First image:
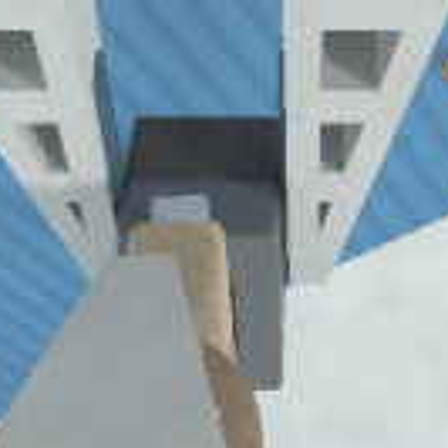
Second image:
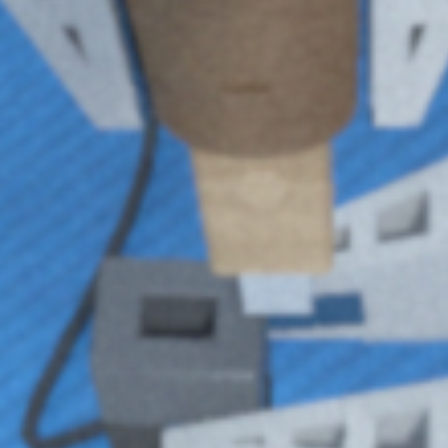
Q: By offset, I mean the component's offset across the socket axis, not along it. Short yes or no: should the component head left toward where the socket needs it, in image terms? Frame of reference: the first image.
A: No
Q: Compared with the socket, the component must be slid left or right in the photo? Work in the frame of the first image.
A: Right
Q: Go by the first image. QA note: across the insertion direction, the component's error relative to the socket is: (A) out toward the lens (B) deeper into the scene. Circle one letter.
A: A
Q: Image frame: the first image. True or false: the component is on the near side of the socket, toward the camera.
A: True
